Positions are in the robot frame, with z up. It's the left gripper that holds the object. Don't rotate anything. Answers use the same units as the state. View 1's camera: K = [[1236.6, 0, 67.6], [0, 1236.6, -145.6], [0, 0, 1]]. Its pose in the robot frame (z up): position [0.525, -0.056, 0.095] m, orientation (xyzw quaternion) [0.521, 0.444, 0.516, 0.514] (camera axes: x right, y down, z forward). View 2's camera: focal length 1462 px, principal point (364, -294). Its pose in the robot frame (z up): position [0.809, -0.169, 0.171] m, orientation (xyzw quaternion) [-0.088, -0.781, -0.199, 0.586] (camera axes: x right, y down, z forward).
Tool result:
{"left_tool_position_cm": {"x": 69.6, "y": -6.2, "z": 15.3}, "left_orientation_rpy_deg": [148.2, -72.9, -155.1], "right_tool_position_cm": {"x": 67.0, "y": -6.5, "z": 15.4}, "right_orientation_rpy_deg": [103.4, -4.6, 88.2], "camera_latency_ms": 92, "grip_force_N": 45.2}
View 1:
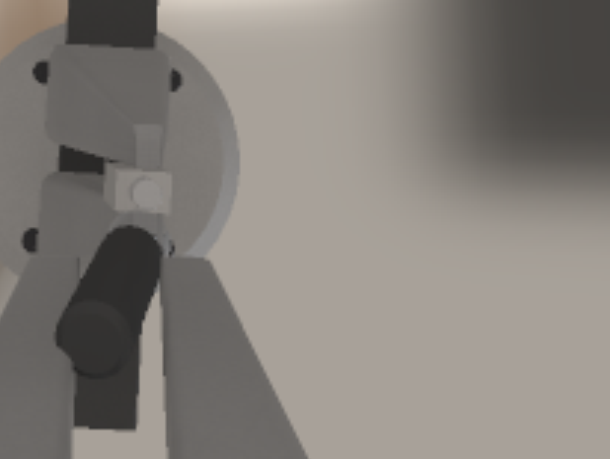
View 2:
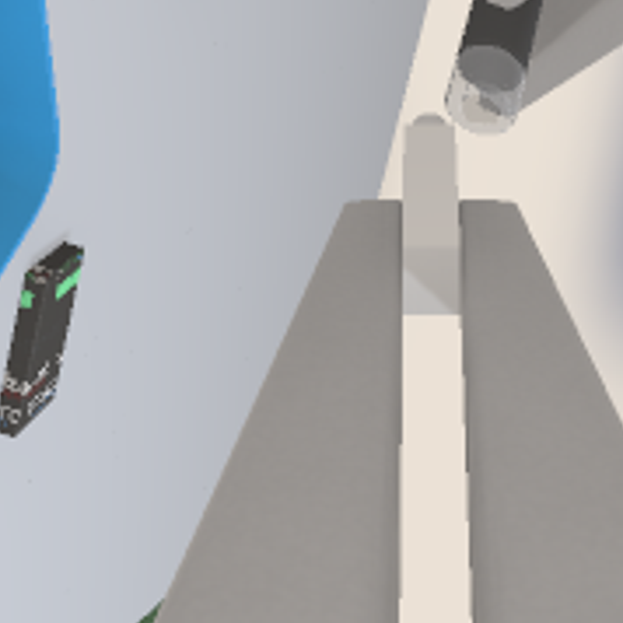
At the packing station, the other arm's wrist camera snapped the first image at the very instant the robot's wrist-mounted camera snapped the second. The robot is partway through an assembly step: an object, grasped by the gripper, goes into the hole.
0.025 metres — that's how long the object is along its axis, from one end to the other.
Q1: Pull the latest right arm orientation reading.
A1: [103.4, -4.6, 88.2]

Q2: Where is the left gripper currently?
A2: {"x": 69.6, "y": -6.2, "z": 15.3}

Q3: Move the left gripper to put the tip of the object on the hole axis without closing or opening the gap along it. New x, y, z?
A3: {"x": 69.6, "y": -6.3, "z": 15.8}
